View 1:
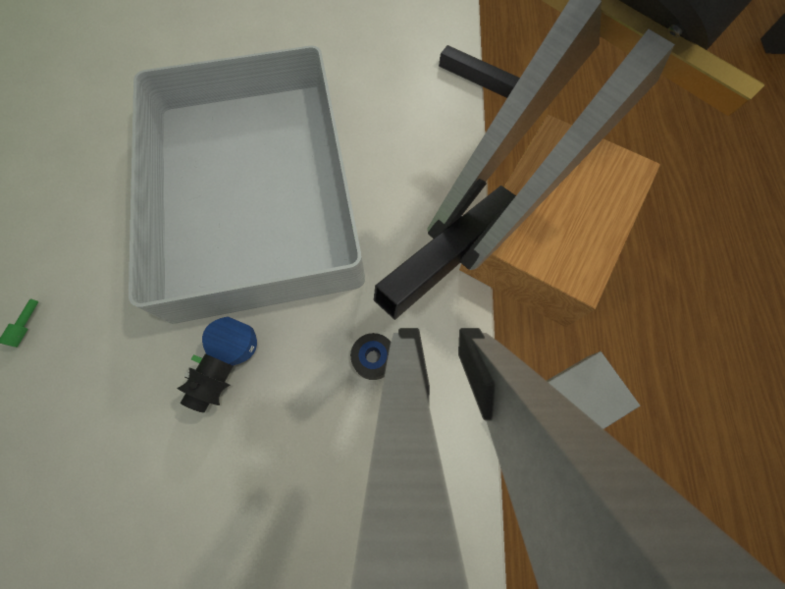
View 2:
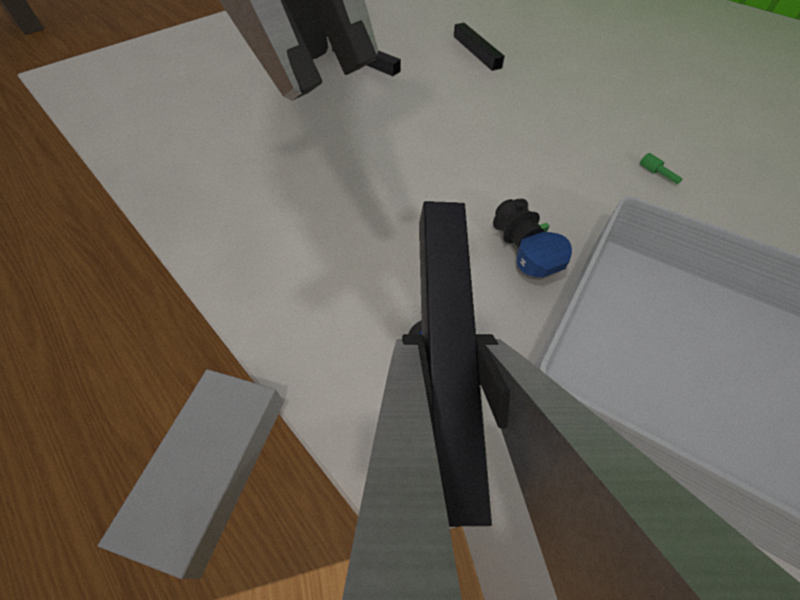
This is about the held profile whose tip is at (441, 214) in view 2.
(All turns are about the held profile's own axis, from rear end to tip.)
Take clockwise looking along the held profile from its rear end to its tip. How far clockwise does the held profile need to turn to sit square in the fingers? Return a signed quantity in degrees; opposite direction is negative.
-4

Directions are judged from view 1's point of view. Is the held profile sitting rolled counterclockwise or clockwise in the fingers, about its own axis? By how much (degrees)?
Counterclockwise, 4 degrees

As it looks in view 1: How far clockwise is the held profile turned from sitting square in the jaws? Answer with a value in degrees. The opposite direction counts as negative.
-4

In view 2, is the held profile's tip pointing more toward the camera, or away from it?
Away
